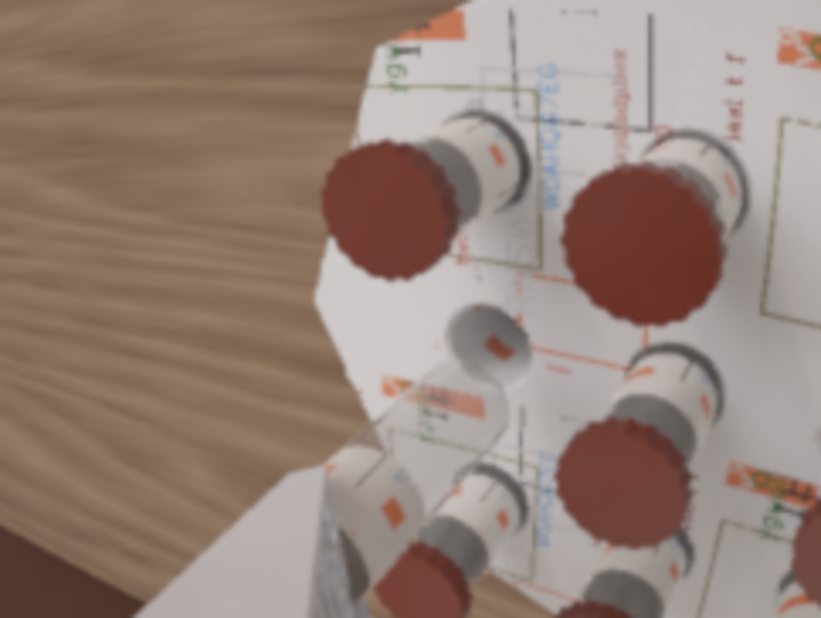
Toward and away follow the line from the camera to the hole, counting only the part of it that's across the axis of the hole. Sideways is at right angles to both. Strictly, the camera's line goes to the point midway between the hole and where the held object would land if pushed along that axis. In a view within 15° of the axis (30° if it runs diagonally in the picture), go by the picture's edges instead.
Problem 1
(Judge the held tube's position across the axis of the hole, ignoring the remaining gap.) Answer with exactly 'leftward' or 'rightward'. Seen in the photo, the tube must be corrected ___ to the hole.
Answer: leftward
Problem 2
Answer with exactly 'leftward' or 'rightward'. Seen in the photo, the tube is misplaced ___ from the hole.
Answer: rightward
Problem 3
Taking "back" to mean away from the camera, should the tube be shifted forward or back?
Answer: back
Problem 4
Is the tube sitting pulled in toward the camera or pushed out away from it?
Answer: Pulled in toward the camera, 6 mm.
